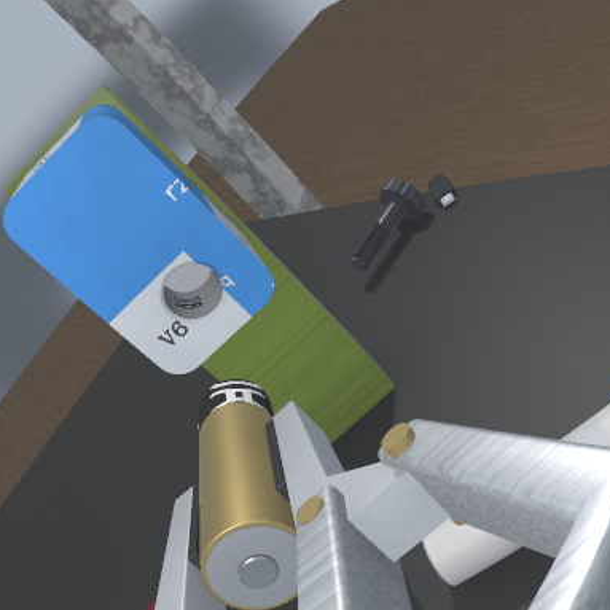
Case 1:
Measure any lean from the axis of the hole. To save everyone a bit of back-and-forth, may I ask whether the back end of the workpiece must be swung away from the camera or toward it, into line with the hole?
Away
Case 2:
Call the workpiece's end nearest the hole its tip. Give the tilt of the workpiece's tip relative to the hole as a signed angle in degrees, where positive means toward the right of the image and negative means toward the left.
+4°
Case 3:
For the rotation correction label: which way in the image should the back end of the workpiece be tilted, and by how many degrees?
Right, 4°
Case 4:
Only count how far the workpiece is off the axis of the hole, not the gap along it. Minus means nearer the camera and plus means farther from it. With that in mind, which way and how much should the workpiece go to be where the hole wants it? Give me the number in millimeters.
-8.1 mm
